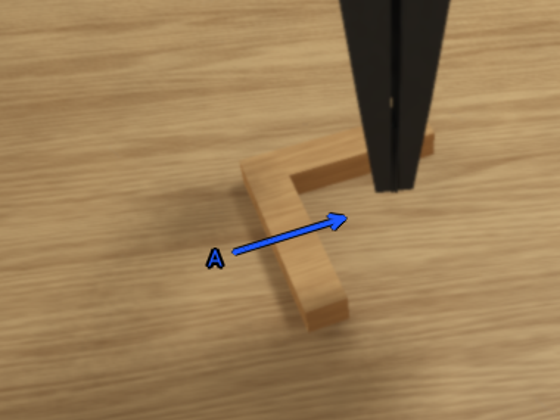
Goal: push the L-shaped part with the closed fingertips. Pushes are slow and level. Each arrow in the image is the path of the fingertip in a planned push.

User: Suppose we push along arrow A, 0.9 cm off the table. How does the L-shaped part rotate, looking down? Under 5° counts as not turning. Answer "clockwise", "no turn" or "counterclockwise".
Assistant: counterclockwise
